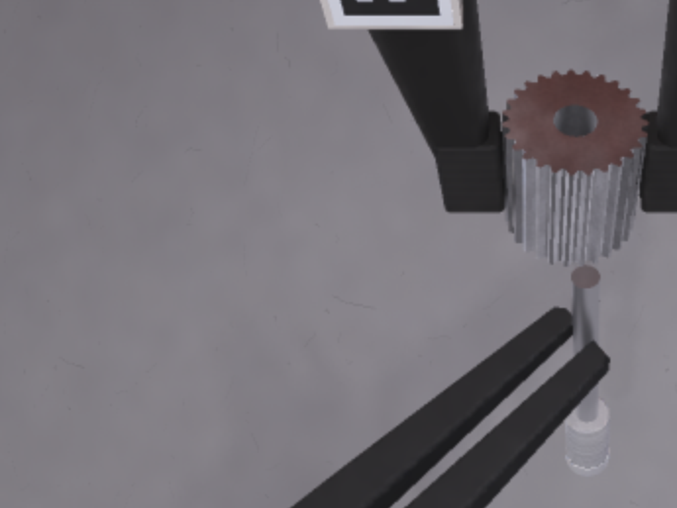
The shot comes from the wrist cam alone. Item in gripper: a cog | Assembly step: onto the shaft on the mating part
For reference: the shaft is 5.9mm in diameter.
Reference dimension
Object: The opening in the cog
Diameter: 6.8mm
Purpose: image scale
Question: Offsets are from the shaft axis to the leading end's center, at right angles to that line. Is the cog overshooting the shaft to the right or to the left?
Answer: left
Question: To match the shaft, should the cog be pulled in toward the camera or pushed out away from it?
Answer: Pushed out
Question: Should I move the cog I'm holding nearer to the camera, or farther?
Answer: I should move it farther.
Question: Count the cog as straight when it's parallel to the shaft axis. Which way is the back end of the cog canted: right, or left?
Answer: It's canted right.
